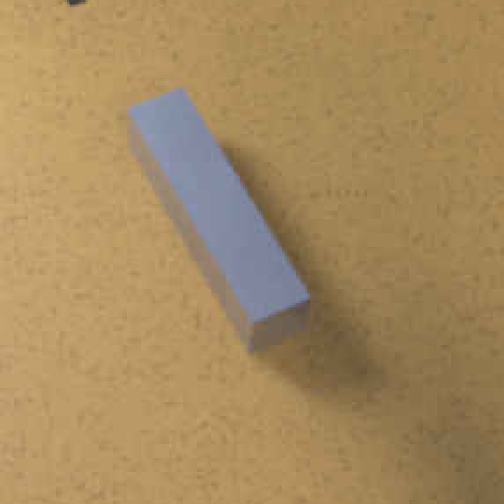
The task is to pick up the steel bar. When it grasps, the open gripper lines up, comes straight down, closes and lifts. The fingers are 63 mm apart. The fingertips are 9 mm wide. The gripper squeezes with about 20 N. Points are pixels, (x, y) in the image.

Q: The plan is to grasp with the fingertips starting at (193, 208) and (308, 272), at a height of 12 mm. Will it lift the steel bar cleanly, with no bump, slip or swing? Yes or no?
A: No
